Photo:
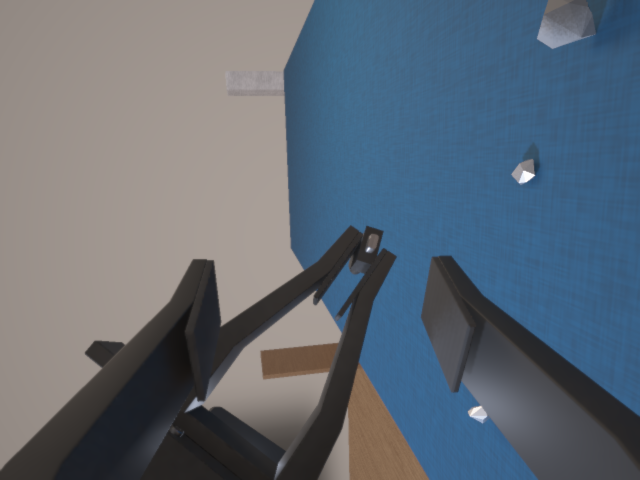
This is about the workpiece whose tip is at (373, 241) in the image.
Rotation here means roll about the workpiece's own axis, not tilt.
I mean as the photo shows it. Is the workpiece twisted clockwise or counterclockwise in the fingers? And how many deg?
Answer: Counterclockwise, 19 deg
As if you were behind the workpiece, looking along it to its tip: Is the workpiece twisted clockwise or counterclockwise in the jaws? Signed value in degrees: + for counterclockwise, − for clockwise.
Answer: -19
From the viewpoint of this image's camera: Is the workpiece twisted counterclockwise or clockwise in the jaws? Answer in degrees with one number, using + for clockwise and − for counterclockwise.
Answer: -19
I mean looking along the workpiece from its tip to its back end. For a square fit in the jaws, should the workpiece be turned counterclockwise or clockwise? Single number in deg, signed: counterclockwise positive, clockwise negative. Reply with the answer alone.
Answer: -19
